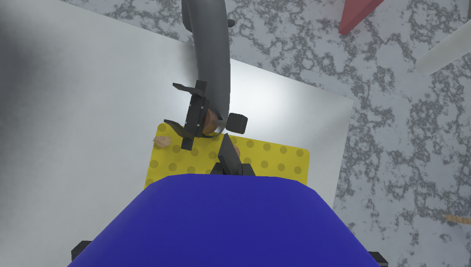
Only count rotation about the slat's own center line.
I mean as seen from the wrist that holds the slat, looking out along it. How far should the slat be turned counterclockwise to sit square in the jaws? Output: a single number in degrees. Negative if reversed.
-27

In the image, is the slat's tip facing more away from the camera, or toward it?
Away

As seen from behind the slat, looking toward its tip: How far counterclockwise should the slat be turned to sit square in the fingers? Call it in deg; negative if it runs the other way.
-27
